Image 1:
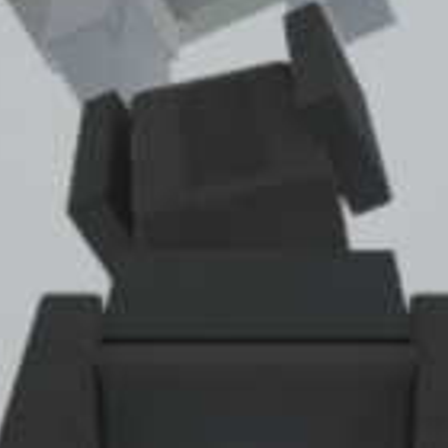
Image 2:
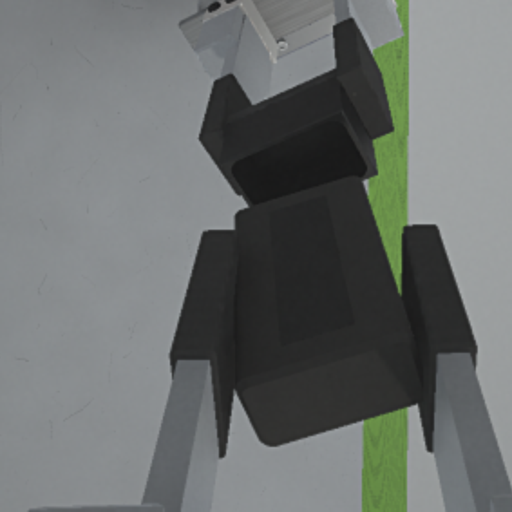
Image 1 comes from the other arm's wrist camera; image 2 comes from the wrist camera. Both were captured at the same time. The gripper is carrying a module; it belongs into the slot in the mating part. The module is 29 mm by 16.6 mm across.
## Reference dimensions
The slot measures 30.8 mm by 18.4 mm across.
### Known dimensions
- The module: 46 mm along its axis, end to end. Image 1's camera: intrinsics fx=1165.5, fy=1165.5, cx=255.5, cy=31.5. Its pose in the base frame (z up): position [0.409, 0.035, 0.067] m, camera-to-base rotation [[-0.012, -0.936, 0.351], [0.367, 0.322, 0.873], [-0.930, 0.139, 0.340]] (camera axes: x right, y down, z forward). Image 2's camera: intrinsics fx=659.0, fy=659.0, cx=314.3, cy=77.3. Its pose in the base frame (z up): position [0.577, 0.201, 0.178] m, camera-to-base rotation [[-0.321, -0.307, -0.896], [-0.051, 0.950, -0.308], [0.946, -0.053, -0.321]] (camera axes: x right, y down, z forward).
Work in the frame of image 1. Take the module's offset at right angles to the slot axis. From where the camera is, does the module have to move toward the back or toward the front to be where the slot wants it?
front
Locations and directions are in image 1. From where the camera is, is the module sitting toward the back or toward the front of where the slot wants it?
back
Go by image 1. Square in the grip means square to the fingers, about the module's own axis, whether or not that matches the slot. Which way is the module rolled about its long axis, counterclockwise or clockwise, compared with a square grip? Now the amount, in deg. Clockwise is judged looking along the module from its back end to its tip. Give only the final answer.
counterclockwise, 14°
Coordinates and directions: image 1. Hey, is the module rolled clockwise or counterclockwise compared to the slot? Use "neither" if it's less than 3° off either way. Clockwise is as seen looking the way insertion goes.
clockwise
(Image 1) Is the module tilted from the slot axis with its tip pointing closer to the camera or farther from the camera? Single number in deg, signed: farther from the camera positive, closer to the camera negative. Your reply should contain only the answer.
0
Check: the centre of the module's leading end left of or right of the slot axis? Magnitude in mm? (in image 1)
left, 1.4 mm
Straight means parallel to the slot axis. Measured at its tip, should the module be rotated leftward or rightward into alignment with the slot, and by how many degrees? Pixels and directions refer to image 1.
Leftward, 7°
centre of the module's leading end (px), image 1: (246, 250)
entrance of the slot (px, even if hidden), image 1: (256, 322)
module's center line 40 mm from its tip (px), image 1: (221, 130)
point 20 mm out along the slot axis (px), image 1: (256, 239)
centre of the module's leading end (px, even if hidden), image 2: (305, 219)
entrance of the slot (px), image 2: (299, 169)
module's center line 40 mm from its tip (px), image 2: (330, 365)
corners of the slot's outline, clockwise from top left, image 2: (225, 165), (339, 116), (371, 173), (262, 218)
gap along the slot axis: 18.7 mm
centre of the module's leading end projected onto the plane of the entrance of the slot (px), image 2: (305, 170)
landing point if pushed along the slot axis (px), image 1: (244, 328)
